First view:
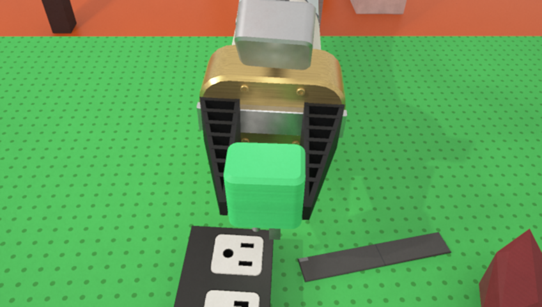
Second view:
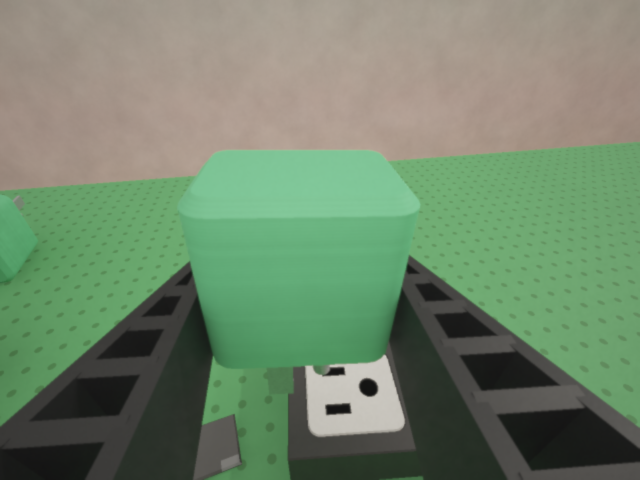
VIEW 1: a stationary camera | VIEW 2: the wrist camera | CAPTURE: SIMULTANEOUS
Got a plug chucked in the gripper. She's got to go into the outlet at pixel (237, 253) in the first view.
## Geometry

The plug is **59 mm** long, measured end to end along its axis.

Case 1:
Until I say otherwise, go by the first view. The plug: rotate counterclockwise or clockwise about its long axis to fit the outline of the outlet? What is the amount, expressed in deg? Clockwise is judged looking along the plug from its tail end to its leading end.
0 deg
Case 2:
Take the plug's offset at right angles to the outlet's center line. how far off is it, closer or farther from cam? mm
farther, 3.1 mm
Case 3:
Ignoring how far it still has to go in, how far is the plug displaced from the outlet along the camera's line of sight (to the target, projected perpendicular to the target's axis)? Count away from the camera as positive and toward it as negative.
+3.1 mm
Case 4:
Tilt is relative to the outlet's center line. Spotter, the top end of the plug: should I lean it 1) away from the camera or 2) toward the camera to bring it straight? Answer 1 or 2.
1
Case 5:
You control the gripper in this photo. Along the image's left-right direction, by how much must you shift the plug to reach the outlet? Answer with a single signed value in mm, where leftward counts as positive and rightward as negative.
+16.7 mm
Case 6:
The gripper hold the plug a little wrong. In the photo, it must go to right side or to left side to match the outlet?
Left side
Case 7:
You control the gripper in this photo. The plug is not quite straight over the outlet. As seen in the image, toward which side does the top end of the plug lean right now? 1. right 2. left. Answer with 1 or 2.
2
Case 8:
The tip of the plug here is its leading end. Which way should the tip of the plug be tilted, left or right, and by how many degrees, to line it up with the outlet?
Left, 2 degrees
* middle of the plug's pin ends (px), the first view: (266, 229)
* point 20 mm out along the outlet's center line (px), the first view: (237, 233)
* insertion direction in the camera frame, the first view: [-0.03, 0.73, 0.69]
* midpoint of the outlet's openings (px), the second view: (351, 388)
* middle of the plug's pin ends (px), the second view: (300, 369)
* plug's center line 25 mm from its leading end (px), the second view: (300, 305)
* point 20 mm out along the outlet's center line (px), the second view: (355, 352)
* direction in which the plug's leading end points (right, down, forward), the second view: [-0.02, 0.84, 0.54]
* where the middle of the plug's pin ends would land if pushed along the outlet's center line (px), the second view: (302, 405)
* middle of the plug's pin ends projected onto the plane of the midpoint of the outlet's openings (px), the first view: (265, 249)
